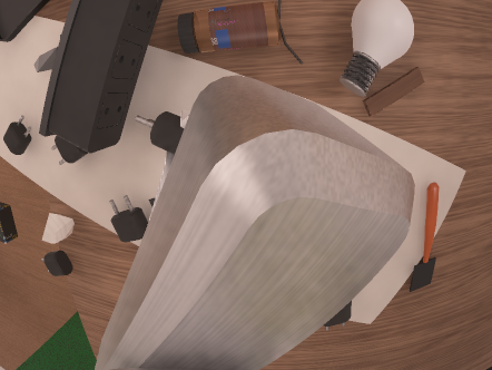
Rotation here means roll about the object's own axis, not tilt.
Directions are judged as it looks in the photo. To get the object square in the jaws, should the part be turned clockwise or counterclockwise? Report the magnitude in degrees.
18 degrees counterclockwise
